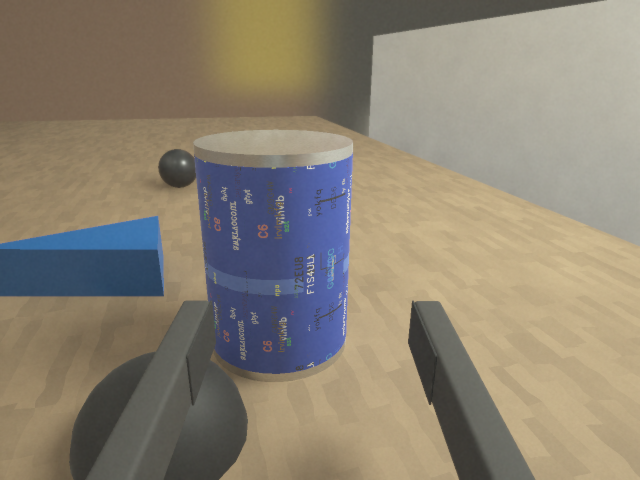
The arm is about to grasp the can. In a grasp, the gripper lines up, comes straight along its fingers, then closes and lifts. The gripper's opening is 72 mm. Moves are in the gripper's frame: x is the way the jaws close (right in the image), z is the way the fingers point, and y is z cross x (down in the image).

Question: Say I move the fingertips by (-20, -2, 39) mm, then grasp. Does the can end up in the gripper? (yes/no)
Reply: no
